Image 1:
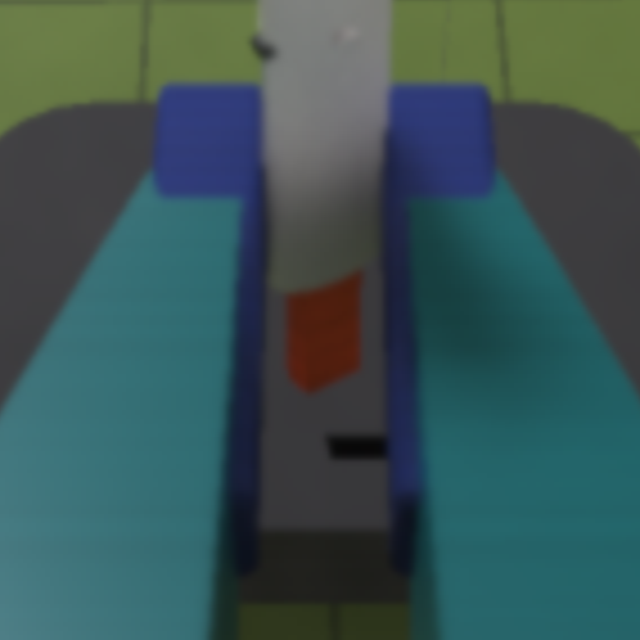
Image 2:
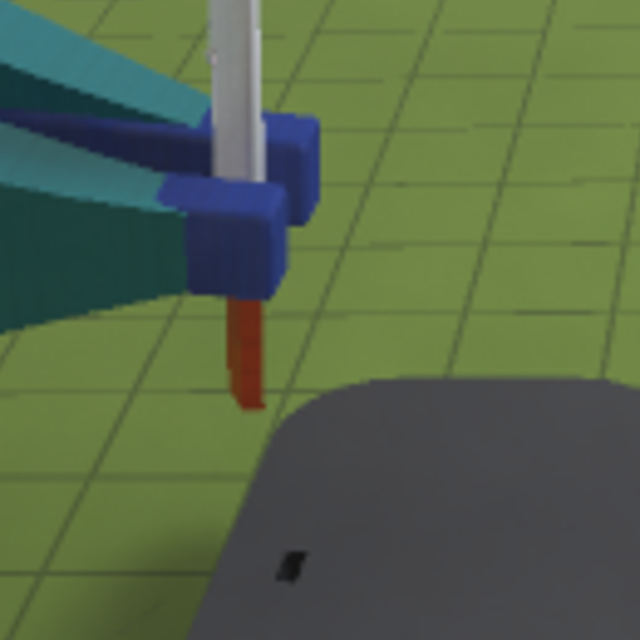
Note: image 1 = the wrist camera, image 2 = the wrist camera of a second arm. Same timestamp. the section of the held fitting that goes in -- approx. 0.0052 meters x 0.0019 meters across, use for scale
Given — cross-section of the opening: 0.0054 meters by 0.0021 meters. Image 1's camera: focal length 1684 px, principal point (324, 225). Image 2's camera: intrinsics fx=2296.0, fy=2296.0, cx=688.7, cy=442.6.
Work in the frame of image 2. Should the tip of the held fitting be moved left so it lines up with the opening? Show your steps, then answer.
Bottom at (245, 399), opening at (291, 566)
Gap along the axis ≈ 16.7 mm
Pushed straight in, it lands at (271, 550)
Its miss has a component of 16.9 px left
Scale that way ≈ 10.82 px/mm
Offset = 16.9 / 10.82 = 1.6 mm
Final answer: No

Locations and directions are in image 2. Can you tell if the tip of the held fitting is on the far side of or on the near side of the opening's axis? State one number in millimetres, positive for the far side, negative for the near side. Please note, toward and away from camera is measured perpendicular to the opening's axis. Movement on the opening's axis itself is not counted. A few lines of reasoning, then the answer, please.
Image 2: bottom at (245, 399), opening at (291, 566)
Image 1: bottom at (326, 374), opening at (358, 447)
Let g be the gap along the axis, d the offset away from image 2's camera, and s the offset to the right in image 2
s ≈ -1.6 mm
In image 2 it looks 15.6 mm out along the axis: 0.83 g + 0.56 d = 15.6
In image 1 it looks -2.4 mm across the axis (right is positive): -0.94 d - 0.35 s = -2.4
Solving: g = 16.7 mm, d = 3.1 mm
Final answer: 3.1

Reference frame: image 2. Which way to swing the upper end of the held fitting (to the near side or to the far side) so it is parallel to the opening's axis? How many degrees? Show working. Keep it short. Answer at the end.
If it were straight, the held fitting would be seen about 60° from end-on
It's seen about 58° from end-on
Its upper end leans 60 - 58 = 2° to the near side, so its bottom points to the far side
Final answer: Far side, 2°

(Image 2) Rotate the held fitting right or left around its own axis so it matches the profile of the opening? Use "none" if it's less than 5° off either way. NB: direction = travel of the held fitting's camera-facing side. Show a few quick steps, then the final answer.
Across its bottom, its midline runs from (235, 401) to (256, 397)
Matched to the opening, that would run from (235, 398) to (256, 400)
So it's rolled about 31° right
Final answer: Left

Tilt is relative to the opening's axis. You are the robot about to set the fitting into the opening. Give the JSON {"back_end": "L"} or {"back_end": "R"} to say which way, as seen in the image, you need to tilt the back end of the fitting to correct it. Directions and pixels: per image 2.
{"back_end": "L"}

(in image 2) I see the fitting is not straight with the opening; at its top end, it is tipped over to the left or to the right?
It is tipped to the right.
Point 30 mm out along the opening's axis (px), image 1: (365, 242)
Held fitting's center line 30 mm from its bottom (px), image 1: (327, 66)
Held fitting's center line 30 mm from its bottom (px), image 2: (236, 94)
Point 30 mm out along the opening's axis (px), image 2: (244, 282)
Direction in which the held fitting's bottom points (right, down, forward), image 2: [-0.08, 0.84, 0.54]
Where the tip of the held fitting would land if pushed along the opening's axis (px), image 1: (326, 475)
